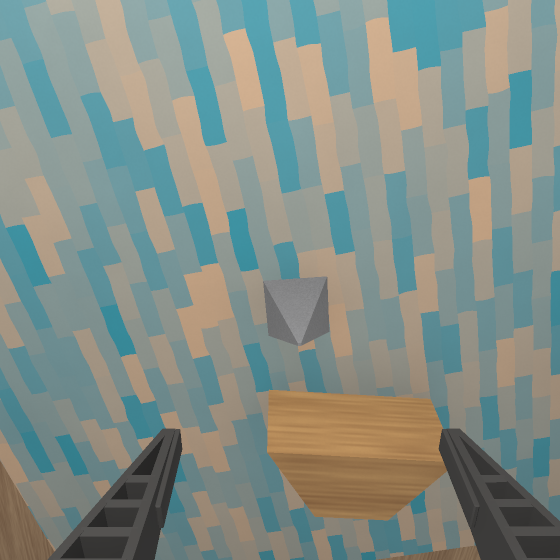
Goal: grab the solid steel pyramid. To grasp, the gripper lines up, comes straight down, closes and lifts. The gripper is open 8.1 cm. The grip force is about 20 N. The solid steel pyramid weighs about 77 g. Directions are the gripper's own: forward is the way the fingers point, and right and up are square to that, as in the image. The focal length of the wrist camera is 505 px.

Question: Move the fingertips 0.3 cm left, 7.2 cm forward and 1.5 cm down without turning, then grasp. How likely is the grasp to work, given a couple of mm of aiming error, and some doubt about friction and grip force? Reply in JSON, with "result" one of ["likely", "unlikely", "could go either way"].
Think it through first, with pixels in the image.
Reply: Open fingertips: [204, 352] and [382, 352]
Their height above the table: 1.5 cm
Way in: clear.
Between the pads: nothing. They close 0.2 cm to the side of it.
Answer: {"result": "unlikely"}

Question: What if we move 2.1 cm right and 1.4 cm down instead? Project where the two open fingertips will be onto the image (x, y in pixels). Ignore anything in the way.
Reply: [249, 472] and [497, 472]

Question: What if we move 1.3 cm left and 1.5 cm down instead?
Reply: [144, 473] and [392, 473]

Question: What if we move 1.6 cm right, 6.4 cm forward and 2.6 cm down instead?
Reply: [246, 383] and [426, 383]

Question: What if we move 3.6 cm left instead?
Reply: [67, 438] and [326, 438]

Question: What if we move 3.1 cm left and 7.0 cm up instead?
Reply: [38, 228] and [356, 228]
